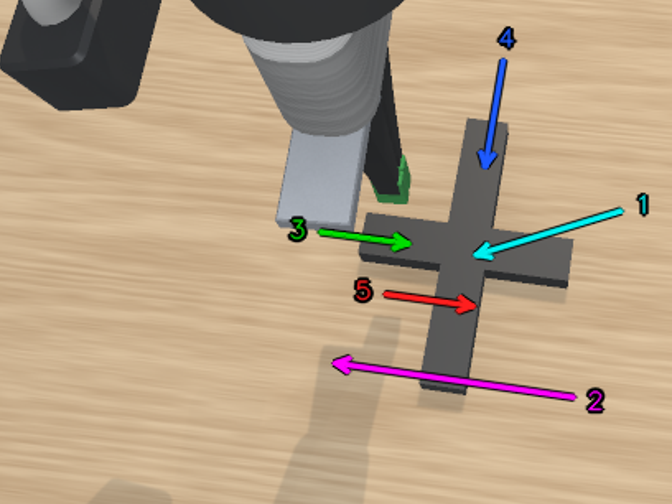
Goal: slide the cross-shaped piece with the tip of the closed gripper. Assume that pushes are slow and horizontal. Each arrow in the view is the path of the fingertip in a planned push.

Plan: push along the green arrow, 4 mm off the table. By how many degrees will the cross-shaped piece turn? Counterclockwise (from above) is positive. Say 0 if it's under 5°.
0
